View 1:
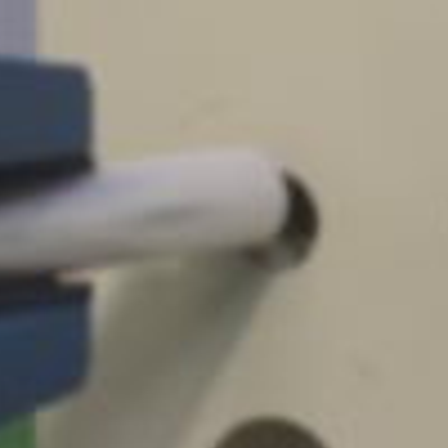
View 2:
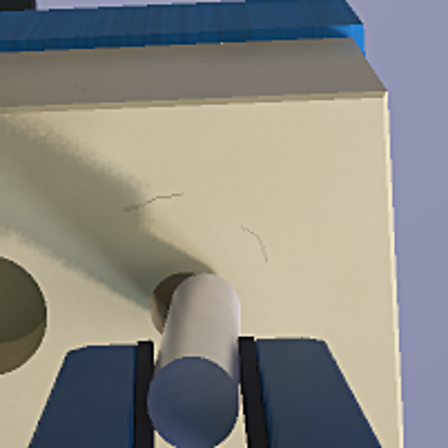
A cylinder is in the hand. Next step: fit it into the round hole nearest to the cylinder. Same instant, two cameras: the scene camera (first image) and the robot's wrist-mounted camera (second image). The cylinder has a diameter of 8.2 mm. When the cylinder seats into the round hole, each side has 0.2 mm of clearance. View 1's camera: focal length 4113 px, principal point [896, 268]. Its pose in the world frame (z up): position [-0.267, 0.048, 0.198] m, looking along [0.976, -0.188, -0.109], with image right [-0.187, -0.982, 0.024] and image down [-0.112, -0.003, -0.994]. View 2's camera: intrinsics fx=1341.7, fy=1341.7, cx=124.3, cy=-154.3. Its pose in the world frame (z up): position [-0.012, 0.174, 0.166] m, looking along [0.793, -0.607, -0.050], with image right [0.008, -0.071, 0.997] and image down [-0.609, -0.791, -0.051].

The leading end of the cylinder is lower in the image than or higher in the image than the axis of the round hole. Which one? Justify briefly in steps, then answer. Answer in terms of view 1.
Tip at [248, 196], round hole at [275, 221]
Gap along the axis ≈ 2.8 mm
Pushed straight in, it lands at [267, 194]
Its miss has a component of 28.7 px up in the image
Scale that way ≈ 11.92 px/mm
Offset = 28.7 / 11.92 = 2.4 mm
Answer: higher
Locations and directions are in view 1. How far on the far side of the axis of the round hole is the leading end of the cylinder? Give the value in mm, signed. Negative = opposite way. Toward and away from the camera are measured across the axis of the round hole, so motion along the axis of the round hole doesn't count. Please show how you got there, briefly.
View 1: tip at [248, 196], round hole at [275, 221]
View 2: tip at [205, 309], round hole at [186, 308]
Let g be the gap along the axis, d the offset away from view 1's camera, and s the offset downward in view 1
s ≈ -2.4 mm
In view 1 it looks 1.9 mm out along the axis: 0.55 g + 0.84 d + 0.01 s = 1.9
In view 2 it looks 0.1 mm out along the axis: 0.36 g - 0.91 d + 0.22 s = 0.1
Solving: g = 2.8 mm, d = 0.4 mm
Answer: 0.4
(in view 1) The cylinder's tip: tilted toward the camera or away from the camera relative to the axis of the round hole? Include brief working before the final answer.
Tip at [248, 196]
20 mm back along its center line: [77, 221]
If it were straight, that would be at [108, 215]
The difference has a component of 32.9 px away from the camera
At about 10.44 px/mm, that's 32.9 / 10.44 = 3.2 mm
Its rear end leans asin(3.2 / 20) = 9° that way, so its tip points toward the camera
Answer: toward
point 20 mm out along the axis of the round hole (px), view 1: [137, 241]
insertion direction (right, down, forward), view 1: [0.41, -0.09, 0.91]
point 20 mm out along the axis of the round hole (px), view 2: [185, 383]
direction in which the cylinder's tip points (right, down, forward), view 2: [0.09, 0.11, 0.99]
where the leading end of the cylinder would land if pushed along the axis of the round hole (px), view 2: [205, 300]
